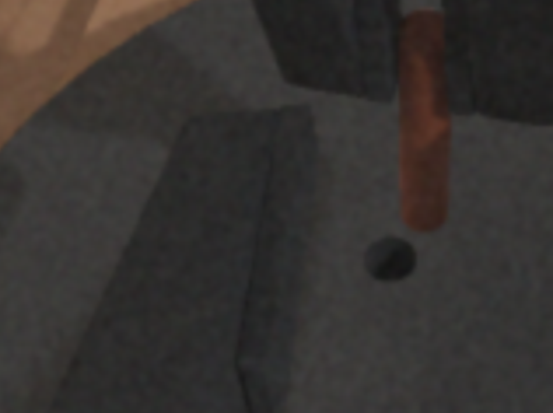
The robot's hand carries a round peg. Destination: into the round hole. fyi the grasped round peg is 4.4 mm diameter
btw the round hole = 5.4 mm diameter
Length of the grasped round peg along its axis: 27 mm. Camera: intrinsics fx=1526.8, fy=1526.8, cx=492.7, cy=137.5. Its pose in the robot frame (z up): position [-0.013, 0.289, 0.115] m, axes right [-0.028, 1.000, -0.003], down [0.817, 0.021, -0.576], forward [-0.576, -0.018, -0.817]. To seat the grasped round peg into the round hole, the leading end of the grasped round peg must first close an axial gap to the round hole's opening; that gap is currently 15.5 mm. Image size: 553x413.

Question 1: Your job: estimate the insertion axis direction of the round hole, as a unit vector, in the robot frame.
[0.00, 0.00, -1.00]
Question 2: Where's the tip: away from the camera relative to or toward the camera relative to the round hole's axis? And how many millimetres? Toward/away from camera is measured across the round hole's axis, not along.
5.1 mm toward
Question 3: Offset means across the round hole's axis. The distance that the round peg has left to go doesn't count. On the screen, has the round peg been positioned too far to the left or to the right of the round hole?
It has been positioned too far to the right.
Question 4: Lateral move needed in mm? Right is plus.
-3.6 mm
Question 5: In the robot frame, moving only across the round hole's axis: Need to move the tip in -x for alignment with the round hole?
Yes
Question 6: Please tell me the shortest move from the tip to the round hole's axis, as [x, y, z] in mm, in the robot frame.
[-4.5, -4.3, 0.0]
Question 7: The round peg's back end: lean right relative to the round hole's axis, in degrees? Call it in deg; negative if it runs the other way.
+3
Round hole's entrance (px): (390, 259)
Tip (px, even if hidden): (424, 215)
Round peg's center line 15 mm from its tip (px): (425, 117)
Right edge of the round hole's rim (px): (416, 256)
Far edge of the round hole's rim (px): (388, 236)
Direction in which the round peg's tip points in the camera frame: [-0.04, 0.58, 0.81]
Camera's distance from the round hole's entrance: 15.4 cm
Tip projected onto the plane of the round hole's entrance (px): (430, 299)
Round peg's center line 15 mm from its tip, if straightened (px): (417, 118)
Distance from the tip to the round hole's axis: 6.2 mm
